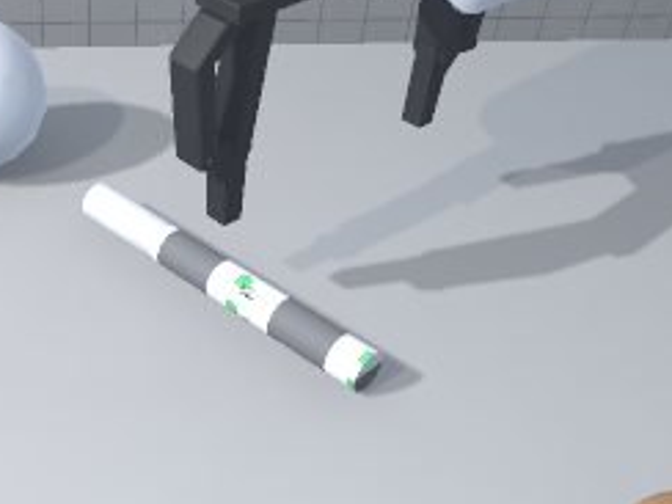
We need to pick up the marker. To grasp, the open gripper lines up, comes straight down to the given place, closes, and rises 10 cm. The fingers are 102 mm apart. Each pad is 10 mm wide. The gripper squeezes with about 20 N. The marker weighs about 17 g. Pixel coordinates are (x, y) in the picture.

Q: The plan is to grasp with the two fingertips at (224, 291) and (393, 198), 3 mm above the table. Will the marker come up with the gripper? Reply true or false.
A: false
